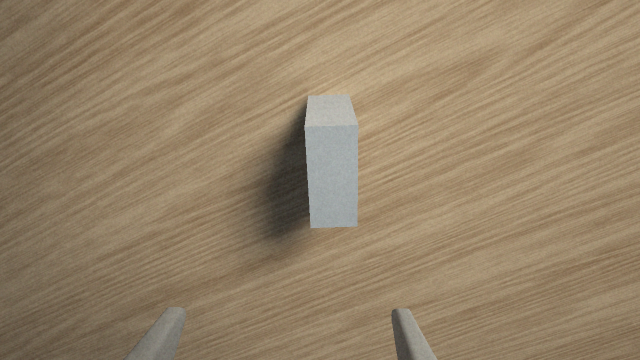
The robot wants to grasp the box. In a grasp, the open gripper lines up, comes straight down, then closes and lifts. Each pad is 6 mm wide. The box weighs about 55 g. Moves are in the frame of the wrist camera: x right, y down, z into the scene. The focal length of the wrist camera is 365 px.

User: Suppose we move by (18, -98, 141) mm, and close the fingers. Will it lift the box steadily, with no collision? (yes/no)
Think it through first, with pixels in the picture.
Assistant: Open fingertips: (281, 109) and (378, 110)
Their height above the table: 44 mm
Way in: clear.
The fingers overlap it by 40 mm from their tips.
Width at the pads: 34 mm
Once gripped, the pads press on it head-on.
Weight: about 55 g
Center of mass: (331, 156), 38 mm horizontally from the middle of where it's gripped
The pads can hold that.
Answer: yes

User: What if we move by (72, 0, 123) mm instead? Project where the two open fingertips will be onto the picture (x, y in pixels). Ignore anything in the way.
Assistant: (355, 247) and (460, 248)

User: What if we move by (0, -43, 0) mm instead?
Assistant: (185, 189) and (391, 191)

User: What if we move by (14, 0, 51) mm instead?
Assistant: (252, 274) and (399, 275)

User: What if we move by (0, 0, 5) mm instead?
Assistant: (190, 307) and (388, 308)
